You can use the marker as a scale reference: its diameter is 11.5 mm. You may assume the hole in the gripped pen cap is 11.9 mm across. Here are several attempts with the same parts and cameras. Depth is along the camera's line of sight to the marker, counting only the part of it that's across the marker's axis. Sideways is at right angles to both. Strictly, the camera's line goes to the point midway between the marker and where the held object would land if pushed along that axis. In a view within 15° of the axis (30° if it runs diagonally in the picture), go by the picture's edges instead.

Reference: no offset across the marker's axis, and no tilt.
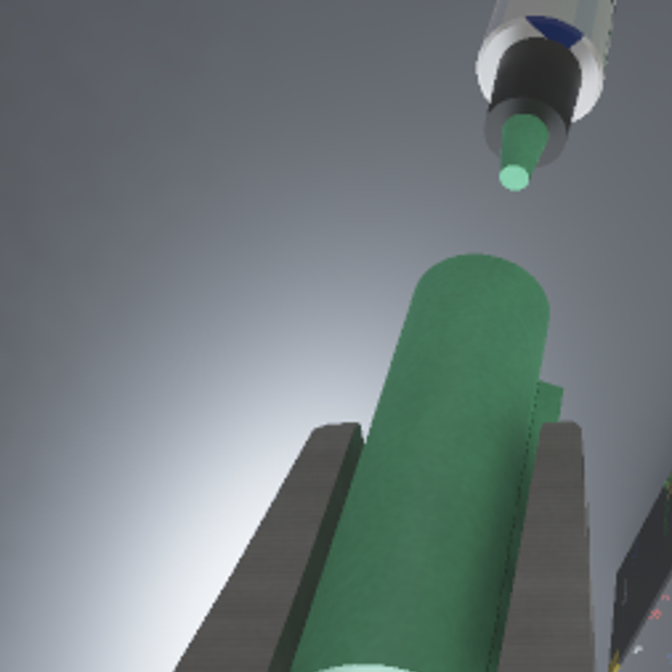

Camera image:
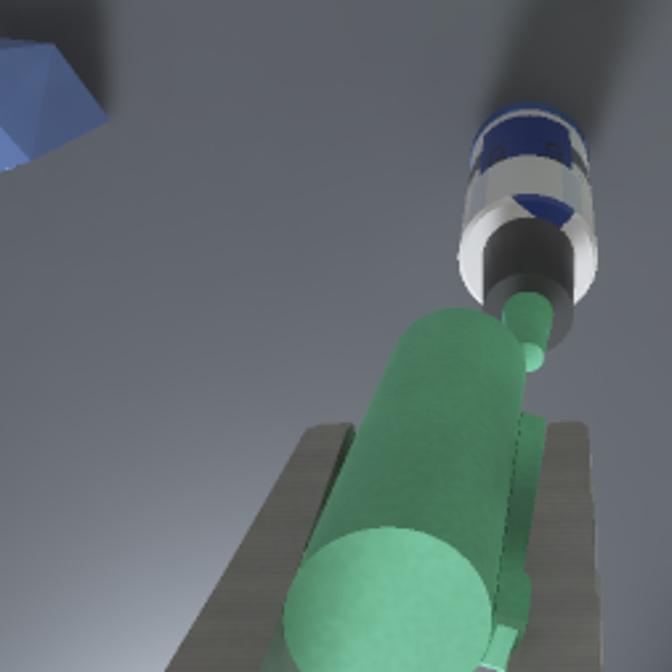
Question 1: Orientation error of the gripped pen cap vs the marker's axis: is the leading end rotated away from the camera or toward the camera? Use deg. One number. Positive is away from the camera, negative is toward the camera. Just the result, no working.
+7
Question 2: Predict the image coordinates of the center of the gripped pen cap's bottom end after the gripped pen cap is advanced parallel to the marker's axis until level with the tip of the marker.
(459, 365)

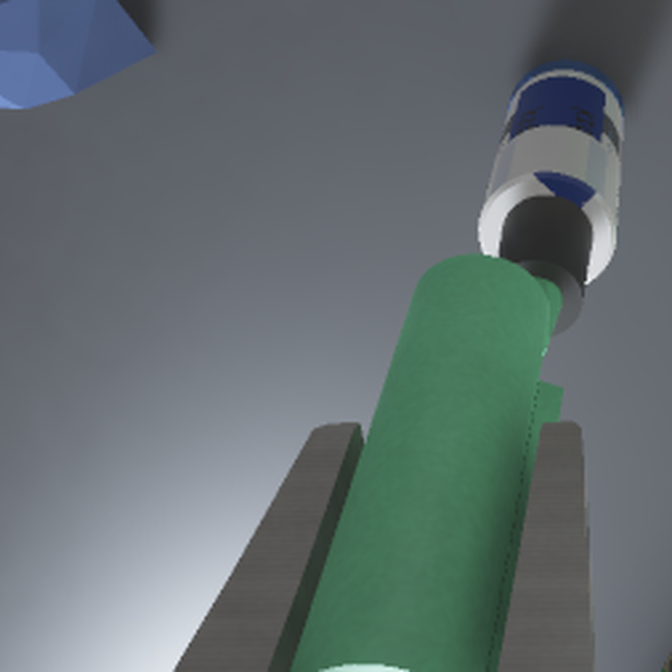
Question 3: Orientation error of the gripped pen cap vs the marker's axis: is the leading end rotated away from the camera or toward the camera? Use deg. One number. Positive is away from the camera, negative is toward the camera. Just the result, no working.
-7
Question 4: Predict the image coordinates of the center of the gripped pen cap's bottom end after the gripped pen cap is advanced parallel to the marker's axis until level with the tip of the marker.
(485, 293)

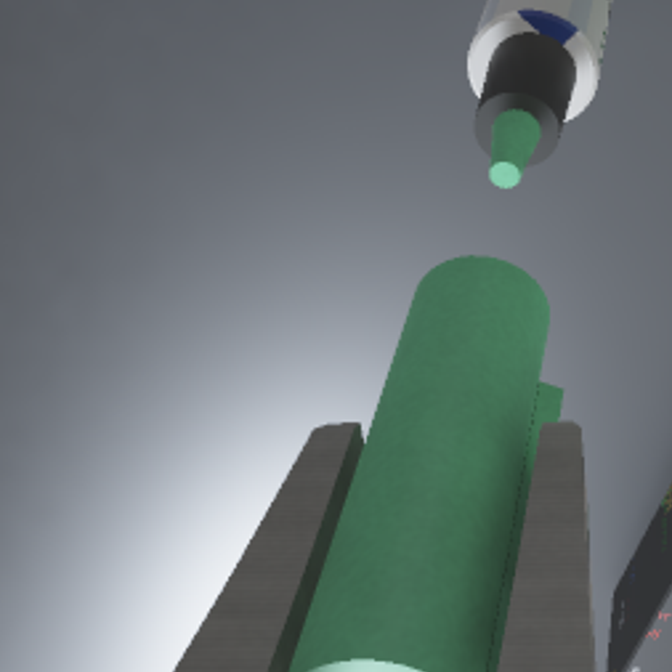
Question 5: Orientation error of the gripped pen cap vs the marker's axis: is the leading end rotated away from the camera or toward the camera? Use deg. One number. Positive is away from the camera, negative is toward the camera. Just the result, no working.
0
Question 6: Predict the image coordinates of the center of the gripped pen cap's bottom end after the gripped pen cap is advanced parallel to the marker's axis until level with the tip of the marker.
(508, 206)

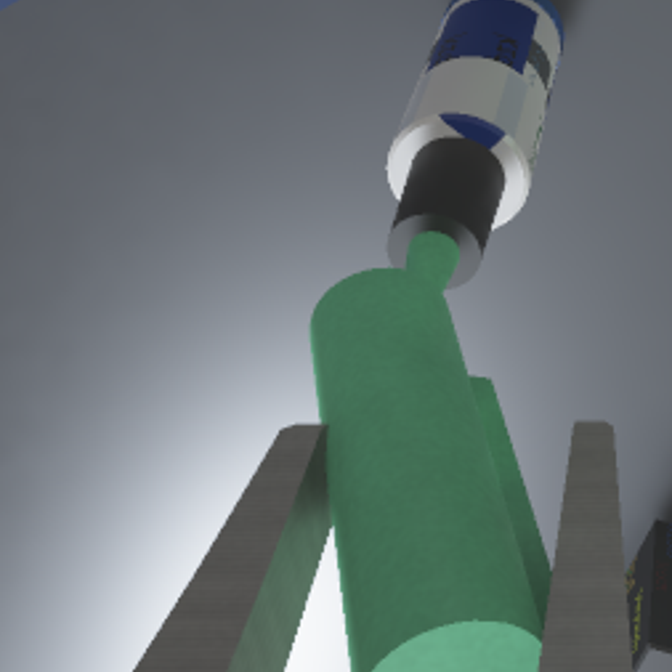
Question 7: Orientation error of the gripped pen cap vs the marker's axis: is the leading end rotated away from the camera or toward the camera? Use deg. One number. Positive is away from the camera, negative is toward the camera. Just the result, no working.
+11
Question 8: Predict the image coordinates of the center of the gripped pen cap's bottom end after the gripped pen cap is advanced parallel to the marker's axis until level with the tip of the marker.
(385, 311)

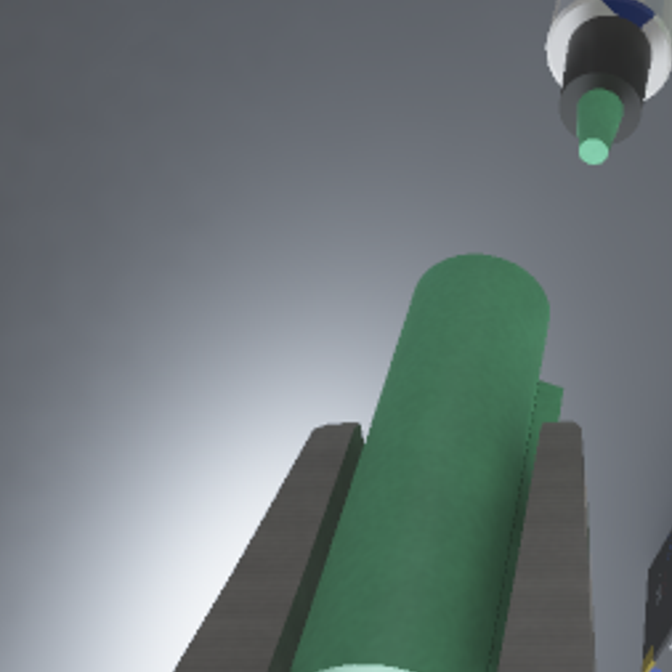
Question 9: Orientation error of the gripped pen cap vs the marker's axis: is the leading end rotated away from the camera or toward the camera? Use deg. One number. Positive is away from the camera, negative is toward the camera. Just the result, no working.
-1
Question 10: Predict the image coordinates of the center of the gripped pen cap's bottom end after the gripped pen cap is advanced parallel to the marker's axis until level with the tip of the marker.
(515, 176)
